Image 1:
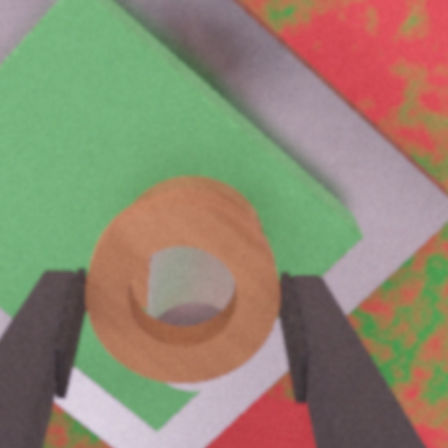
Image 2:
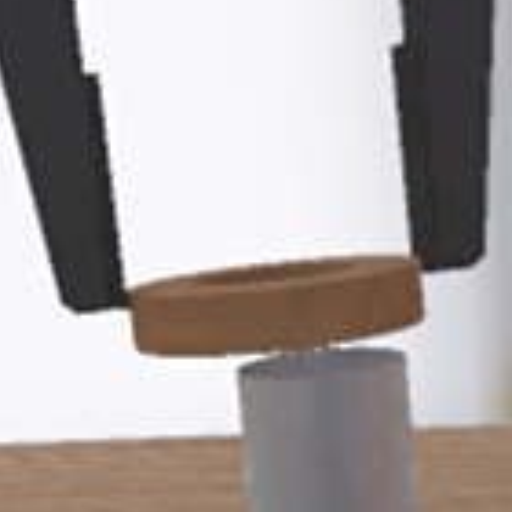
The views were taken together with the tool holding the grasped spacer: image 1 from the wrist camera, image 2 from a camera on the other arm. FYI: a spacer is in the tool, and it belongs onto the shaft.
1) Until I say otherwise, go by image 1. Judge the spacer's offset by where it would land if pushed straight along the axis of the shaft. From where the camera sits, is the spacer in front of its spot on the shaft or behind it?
in front

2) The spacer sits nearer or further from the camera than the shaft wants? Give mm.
Nearer, 18.2 mm.

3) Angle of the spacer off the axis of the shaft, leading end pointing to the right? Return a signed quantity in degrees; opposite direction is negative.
1

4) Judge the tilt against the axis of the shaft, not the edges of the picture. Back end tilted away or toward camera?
toward

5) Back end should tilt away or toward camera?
away
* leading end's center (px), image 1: [182, 278]
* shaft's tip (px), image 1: [194, 347]
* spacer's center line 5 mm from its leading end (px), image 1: [182, 289]
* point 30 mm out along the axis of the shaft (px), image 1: [197, 433]
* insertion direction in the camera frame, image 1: [0.00, -0.25, 0.97]
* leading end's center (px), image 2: [280, 332]
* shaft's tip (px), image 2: [320, 362]
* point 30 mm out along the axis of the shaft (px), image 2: [299, 133]
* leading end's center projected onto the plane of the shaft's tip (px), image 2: [281, 344]
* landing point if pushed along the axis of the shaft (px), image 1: [182, 274]
